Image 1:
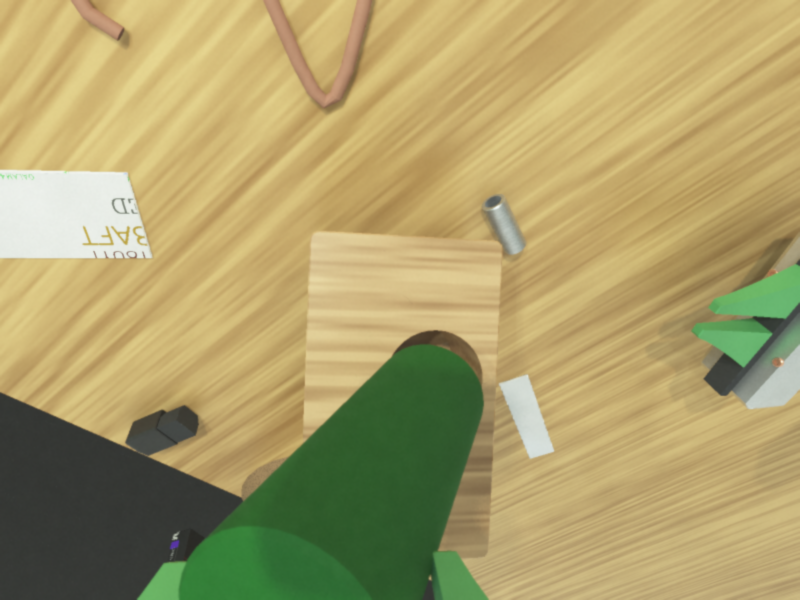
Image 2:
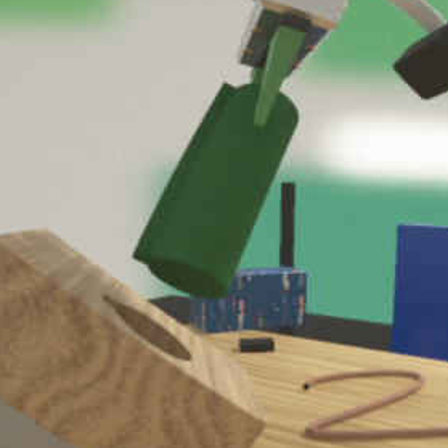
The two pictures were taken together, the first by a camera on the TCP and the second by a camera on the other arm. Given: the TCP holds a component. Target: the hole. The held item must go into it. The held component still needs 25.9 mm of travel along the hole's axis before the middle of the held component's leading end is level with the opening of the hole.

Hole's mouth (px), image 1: (434, 379)
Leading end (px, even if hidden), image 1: (429, 396)
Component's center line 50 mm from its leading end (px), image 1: (386, 465)
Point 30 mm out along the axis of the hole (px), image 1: (452, 396)
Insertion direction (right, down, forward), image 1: [-0.15, -0.04, 0.99]
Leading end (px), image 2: (184, 280)
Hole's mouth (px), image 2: (153, 331)
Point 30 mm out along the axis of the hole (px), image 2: (192, 276)
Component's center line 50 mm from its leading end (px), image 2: (224, 190)
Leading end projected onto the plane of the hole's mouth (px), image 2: (152, 326)
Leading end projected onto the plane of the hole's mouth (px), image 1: (416, 382)
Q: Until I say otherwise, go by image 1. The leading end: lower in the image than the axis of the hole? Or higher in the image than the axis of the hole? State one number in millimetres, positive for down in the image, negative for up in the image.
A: 0.7
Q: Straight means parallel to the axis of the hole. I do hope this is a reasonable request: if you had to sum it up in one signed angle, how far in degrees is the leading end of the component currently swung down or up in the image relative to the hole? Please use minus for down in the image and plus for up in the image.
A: +9°
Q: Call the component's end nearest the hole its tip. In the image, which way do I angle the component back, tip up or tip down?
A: Tip down
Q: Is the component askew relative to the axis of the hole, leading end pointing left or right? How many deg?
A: Right, 25°
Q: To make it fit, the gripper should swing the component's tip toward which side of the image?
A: Left
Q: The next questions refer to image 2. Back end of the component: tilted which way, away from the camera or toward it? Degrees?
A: Away from the camera, 24°
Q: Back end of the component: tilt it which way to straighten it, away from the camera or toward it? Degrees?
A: Toward the camera, 24°
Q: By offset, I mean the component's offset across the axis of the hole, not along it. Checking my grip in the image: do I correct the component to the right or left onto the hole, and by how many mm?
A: Right, 1.7 mm
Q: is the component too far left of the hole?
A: yes
